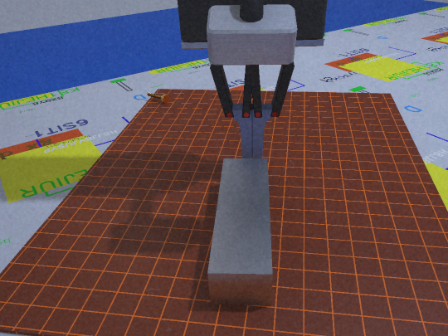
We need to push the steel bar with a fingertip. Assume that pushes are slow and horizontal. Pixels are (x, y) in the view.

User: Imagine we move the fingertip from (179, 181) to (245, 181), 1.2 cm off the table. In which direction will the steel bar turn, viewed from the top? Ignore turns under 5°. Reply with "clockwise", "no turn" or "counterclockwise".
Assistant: clockwise
